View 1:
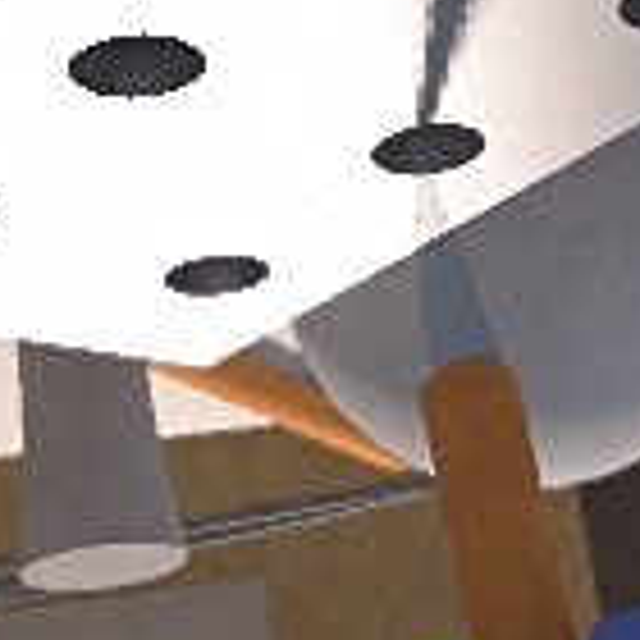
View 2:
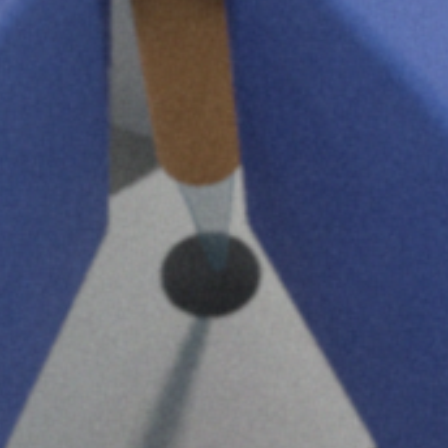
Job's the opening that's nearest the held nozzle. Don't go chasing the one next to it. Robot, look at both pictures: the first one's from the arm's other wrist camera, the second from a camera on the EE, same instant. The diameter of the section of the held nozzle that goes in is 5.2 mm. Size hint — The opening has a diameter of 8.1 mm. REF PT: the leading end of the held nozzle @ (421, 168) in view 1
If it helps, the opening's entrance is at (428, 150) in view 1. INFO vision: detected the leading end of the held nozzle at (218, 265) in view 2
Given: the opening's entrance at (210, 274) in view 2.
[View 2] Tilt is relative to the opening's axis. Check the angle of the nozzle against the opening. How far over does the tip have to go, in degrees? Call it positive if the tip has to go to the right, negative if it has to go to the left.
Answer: -3°
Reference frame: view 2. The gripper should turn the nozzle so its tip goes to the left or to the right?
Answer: So the tip goes to the left.
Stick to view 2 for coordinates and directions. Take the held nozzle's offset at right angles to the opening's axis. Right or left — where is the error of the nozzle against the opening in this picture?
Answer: Right
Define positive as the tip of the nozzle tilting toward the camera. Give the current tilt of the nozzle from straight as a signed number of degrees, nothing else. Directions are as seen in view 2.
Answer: -3
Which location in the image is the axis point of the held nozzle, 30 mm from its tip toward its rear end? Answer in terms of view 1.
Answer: (509, 578)
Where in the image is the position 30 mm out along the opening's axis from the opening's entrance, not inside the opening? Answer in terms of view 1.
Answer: (498, 568)
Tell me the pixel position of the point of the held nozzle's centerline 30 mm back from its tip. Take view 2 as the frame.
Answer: (184, 37)
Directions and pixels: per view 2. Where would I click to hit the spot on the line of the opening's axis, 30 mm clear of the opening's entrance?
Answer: (197, 30)
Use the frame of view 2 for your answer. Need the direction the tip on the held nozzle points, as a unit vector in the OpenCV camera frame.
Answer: [0.08, 0.65, 0.76]
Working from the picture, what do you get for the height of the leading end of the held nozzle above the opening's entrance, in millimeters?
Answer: 1.3 mm
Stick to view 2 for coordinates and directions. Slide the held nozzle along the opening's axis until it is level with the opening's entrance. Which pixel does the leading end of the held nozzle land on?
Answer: (219, 274)
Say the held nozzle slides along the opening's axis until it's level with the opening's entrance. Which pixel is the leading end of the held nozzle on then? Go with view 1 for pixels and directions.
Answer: (418, 152)
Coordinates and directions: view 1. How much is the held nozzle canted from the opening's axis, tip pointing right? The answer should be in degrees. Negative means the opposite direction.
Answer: -2
